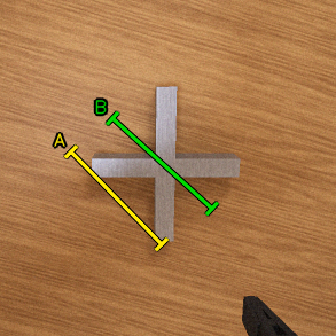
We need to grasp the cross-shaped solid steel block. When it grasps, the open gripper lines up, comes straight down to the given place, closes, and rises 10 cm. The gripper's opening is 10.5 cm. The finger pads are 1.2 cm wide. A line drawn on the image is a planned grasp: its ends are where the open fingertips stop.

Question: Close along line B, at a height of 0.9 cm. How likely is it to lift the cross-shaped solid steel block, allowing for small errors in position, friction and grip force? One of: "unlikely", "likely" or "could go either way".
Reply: likely
